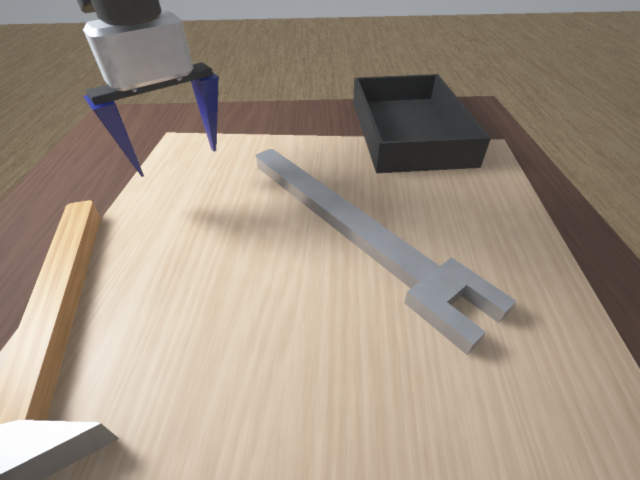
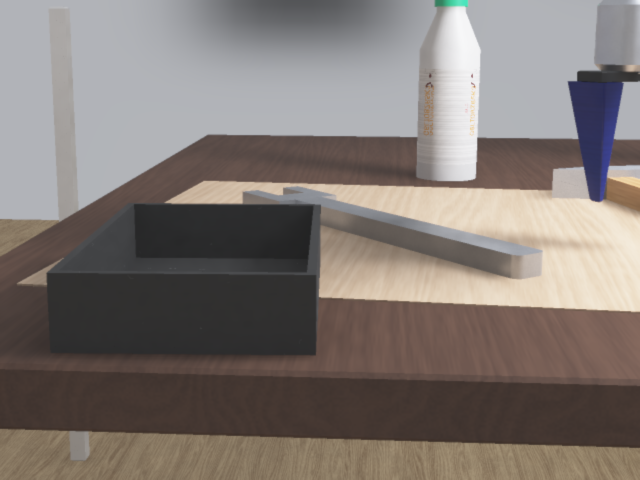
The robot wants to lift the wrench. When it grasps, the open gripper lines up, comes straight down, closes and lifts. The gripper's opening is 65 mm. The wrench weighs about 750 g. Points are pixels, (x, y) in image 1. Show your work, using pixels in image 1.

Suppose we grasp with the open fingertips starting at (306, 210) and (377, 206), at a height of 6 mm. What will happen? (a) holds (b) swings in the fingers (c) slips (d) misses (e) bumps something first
Way in: clear.
The fingers overlap it by 8 mm from their tips.
Width at the pads: 32 mm
Once gripped, the pads press on it about 30° from head-on.
Weight: about 750 g
Center of mass: (360, 229), 36 mm horizontally from the middle of where it's gripped
That's more twist than the pads can resist.
Answer: b
